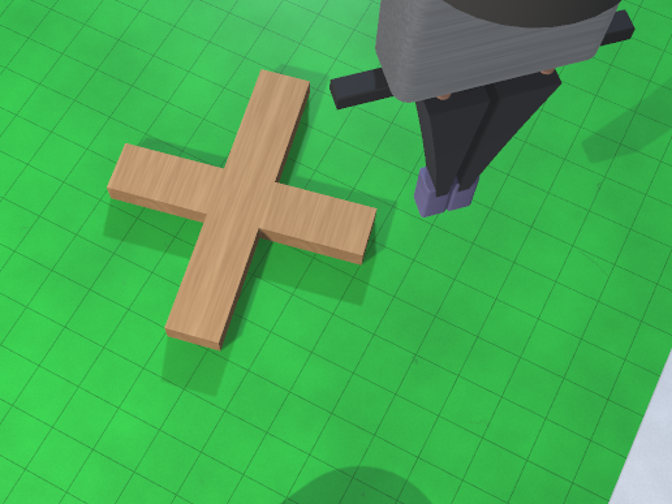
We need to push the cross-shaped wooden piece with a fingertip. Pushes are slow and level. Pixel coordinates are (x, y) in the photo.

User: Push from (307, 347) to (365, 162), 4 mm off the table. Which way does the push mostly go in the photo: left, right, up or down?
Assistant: up

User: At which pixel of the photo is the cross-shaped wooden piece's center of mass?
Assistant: (241, 203)

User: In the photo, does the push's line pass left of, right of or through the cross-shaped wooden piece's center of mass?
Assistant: Right of it

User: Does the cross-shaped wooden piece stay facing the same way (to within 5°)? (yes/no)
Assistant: no
